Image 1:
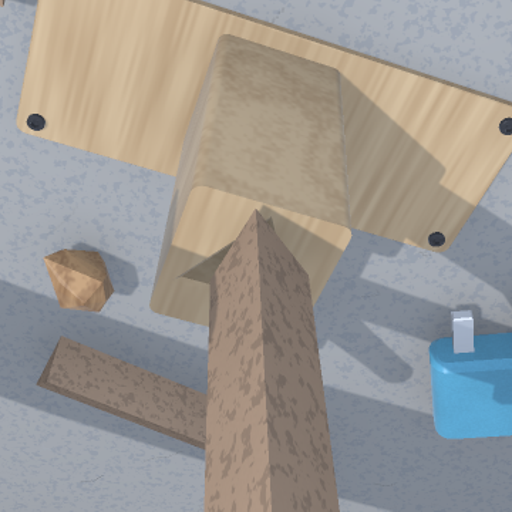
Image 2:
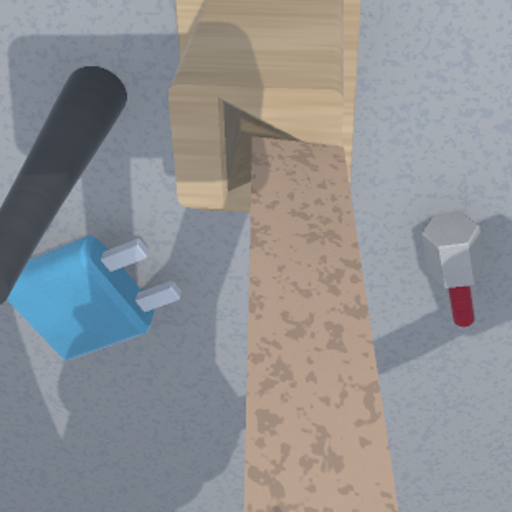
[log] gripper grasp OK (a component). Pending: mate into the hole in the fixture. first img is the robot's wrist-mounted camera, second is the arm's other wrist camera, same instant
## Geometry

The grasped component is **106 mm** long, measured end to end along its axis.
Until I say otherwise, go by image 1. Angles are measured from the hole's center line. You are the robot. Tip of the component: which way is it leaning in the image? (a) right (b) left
b

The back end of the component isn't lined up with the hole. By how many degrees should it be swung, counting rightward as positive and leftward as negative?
-4°

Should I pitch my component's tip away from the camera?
No.

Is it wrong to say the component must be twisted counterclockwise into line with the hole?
Yes

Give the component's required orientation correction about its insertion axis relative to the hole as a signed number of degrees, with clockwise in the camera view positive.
21°

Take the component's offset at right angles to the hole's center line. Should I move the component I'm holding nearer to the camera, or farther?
I should move it farther.
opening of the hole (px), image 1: (246, 272)
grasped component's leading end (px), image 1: (258, 255)
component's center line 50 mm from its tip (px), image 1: (269, 472)
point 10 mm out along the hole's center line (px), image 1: (243, 307)
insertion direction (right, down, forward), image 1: [0.05, -0.60, 0.80]
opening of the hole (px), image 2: (256, 151)
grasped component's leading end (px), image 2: (293, 162)
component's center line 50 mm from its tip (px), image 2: (304, 360)
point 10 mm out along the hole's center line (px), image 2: (251, 179)
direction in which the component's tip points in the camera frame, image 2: [-0.03, -0.54, 0.84]
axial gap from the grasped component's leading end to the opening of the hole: 3.5 mm
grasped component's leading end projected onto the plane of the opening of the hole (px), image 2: (294, 153)
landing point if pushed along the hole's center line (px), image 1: (259, 243)
